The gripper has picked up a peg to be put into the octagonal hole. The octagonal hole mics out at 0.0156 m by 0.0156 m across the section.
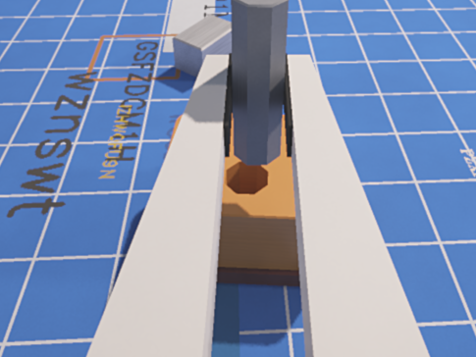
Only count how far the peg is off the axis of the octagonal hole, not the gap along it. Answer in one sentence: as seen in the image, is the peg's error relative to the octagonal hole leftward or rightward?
Its error is rightward.
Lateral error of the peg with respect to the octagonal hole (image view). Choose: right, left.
Right
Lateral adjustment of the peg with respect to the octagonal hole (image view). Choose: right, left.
Left
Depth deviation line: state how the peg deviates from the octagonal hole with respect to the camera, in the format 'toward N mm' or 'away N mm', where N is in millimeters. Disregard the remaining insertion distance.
toward 6.2 mm
